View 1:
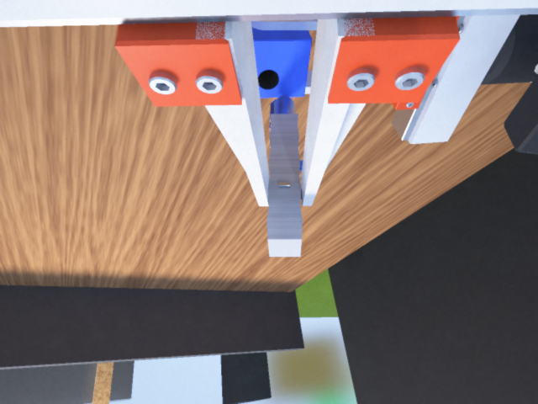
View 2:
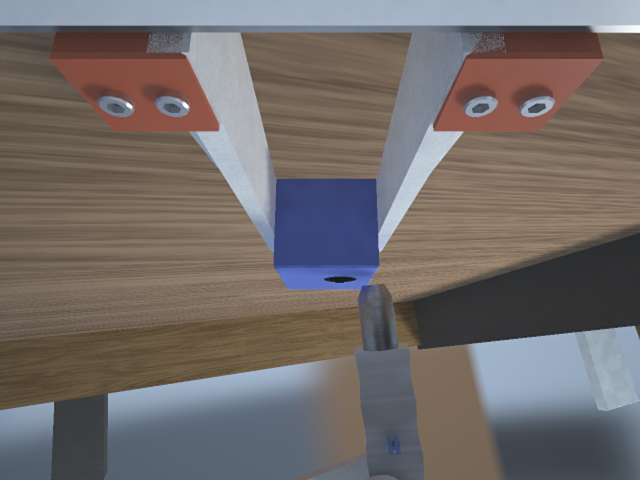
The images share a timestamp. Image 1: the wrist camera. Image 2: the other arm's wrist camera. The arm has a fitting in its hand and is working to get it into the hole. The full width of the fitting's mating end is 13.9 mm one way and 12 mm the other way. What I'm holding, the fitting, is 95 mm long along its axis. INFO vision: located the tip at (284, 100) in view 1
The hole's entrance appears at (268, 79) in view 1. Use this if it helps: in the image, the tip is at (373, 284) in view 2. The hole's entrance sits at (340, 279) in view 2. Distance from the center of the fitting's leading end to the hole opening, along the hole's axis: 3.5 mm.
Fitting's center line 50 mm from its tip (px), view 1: (284, 166)
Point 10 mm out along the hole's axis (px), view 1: (270, 89)
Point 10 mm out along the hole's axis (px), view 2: (340, 306)
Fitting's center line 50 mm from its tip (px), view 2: (391, 436)
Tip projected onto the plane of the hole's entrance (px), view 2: (372, 274)
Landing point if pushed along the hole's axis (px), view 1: (283, 97)

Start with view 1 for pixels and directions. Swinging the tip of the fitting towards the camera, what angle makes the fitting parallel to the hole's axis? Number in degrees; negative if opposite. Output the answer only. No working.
-4

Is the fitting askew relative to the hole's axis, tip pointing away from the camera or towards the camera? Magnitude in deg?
Towards, 4°

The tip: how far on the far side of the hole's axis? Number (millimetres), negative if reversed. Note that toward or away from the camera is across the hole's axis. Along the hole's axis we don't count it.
13.2

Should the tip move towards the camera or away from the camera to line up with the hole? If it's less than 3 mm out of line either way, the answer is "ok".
Towards

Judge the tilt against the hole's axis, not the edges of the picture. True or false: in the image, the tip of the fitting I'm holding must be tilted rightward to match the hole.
False

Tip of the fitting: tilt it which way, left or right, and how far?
9° to the left

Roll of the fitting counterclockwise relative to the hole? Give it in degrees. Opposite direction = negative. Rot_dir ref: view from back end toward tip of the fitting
5
